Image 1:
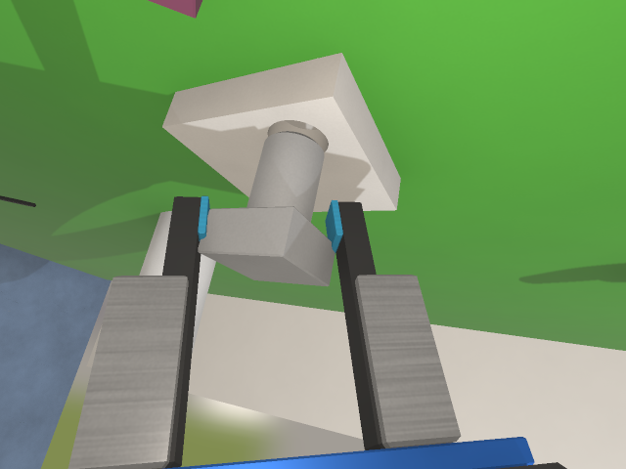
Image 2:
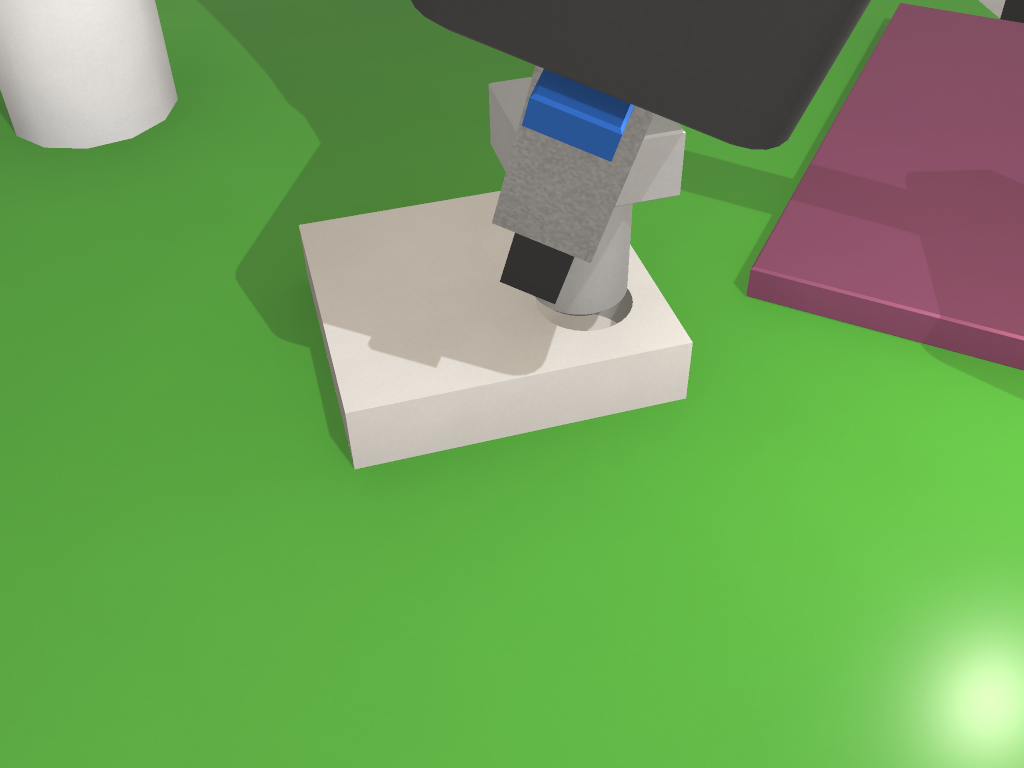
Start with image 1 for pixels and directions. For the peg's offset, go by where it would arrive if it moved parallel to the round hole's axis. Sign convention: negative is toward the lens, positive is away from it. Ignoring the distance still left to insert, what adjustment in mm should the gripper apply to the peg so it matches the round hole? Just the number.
-1
